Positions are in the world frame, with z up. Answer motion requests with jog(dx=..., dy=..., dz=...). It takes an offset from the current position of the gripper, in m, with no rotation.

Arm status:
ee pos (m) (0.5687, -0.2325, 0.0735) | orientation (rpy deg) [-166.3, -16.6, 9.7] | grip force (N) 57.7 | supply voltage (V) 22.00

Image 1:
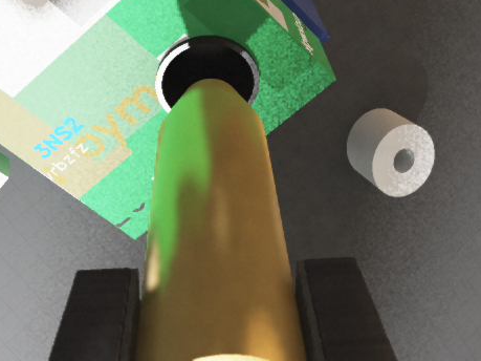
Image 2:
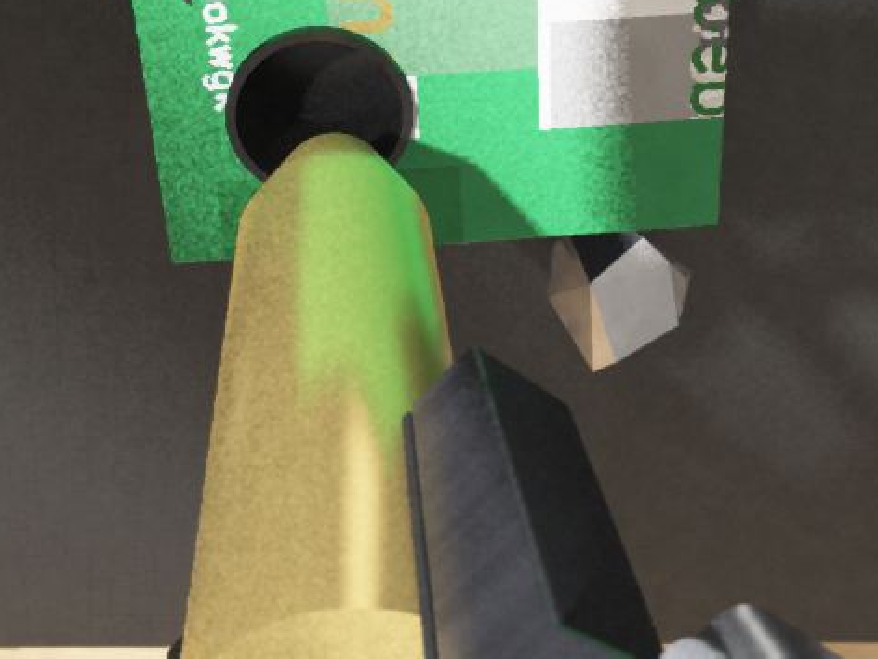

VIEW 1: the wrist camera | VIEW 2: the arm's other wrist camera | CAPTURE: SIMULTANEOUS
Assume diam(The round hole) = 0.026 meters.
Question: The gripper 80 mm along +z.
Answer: jog(dx=0.0000, dy=0.0000, dz=0.0800)
